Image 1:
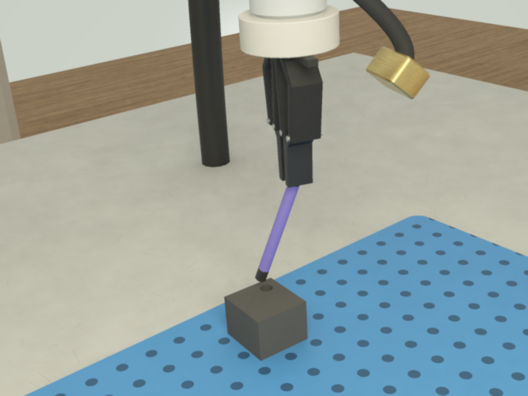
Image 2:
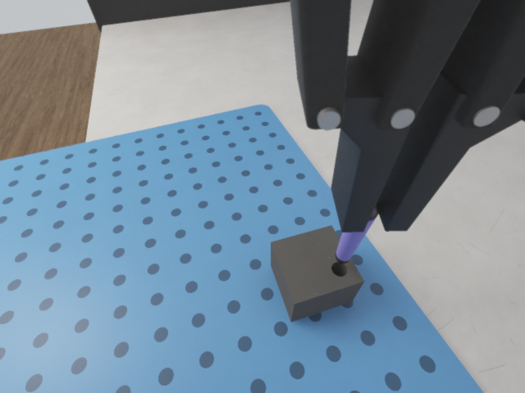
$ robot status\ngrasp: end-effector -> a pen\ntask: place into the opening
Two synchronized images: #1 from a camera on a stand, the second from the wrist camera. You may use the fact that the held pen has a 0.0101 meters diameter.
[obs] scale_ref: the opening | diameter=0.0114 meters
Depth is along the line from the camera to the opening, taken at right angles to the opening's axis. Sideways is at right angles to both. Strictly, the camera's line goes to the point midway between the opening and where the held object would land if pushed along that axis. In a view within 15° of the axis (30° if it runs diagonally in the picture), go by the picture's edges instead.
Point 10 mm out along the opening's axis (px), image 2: (342, 262)
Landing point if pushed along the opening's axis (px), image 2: (340, 263)
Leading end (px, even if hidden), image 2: (342, 256)
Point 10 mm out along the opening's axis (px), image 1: (265, 278)
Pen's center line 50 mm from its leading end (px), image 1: (276, 232)
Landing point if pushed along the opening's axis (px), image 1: (260, 288)

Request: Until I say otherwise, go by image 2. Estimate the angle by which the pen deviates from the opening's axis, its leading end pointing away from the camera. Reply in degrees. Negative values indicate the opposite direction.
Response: 20

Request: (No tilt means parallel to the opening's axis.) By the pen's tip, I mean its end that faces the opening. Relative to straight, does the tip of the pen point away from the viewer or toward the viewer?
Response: away

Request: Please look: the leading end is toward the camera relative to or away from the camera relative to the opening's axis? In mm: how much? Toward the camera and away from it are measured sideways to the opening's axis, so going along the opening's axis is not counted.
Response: Away, 4.8 mm

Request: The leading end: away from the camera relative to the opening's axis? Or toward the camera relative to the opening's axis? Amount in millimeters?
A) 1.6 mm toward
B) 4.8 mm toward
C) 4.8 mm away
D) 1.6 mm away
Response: C
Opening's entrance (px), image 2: (339, 269)
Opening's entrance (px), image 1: (266, 287)
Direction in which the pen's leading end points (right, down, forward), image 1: [-0.29, 0.85, 0.45]
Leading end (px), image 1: (260, 279)
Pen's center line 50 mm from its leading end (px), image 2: (350, 239)

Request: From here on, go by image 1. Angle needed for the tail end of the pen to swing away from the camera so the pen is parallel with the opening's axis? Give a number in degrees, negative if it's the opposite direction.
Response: 4

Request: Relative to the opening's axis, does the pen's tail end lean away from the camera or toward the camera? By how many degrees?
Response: Toward, 4°
